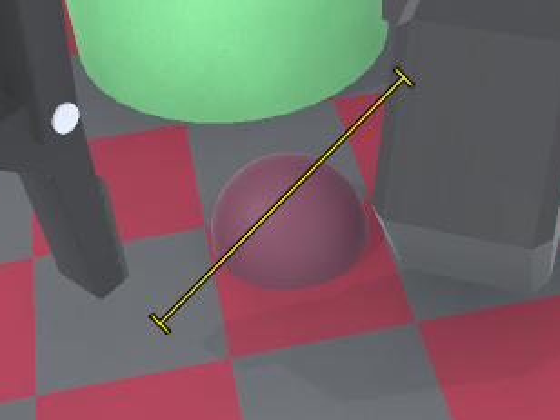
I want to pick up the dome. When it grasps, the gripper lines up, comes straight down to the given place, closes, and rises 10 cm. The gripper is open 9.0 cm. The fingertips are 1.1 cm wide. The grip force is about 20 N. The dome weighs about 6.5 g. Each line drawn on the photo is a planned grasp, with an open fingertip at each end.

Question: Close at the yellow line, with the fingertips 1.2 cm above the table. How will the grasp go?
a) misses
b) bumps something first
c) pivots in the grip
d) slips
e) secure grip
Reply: d
